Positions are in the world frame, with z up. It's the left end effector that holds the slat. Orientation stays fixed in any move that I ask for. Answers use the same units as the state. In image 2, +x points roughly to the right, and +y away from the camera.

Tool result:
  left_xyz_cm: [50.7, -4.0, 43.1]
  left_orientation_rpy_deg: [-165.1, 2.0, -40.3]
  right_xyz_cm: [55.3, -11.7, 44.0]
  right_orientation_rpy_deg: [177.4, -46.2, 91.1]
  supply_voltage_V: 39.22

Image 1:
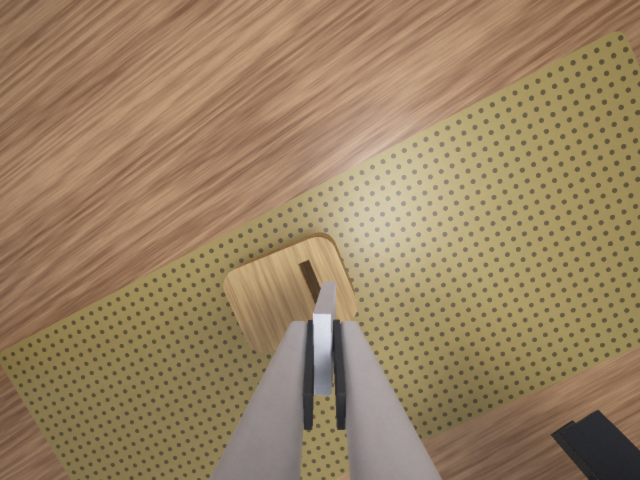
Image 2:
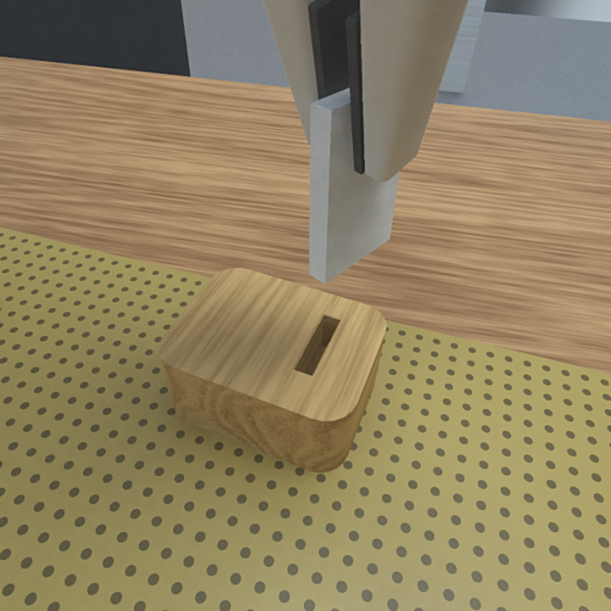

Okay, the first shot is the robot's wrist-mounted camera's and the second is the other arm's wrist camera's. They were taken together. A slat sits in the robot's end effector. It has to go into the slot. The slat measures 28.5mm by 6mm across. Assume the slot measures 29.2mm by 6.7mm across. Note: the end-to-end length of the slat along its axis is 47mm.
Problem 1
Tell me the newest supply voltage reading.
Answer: 39.22 V
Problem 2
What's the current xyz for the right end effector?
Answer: [55.3, -11.7, 44.0]
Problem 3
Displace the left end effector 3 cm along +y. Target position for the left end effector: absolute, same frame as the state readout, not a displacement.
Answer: [50.7, -1.0, 43.1]
